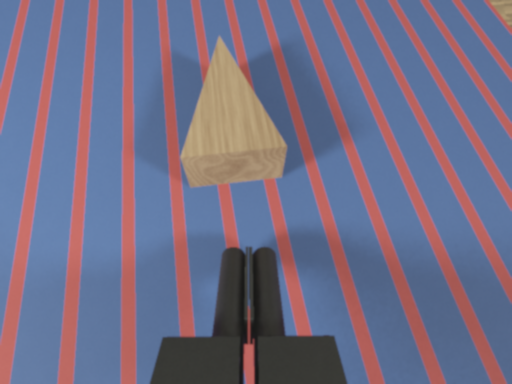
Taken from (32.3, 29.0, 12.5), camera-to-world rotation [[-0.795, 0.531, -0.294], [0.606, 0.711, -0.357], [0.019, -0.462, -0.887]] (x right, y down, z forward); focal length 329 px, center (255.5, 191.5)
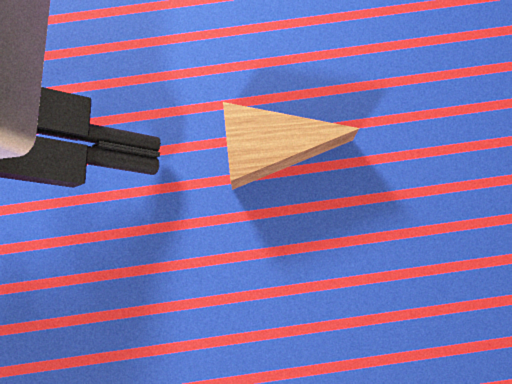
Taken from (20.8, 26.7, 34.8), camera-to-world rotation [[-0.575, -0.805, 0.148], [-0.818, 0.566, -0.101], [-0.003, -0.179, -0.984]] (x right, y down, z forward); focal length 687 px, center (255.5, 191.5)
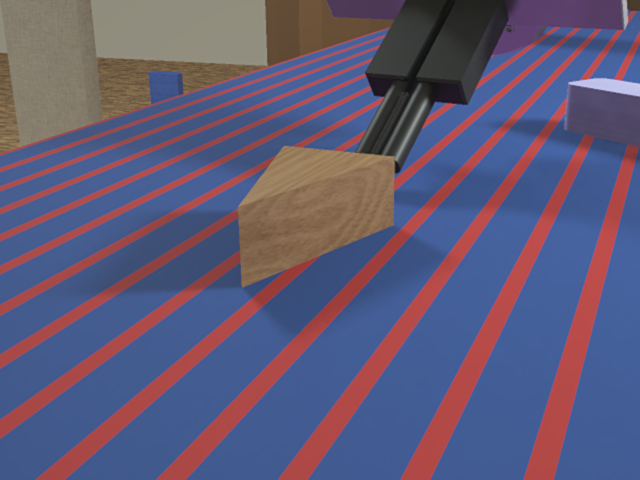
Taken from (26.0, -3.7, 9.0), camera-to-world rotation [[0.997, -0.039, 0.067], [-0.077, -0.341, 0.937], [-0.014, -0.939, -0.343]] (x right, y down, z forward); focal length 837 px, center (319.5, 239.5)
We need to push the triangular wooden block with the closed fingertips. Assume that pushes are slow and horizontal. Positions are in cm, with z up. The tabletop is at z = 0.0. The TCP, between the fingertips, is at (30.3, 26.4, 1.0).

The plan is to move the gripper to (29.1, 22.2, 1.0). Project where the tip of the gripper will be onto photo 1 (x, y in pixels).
(211, 160)

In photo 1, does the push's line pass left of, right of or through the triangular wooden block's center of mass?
Left of it

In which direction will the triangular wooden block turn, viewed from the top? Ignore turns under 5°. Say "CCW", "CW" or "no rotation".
CW
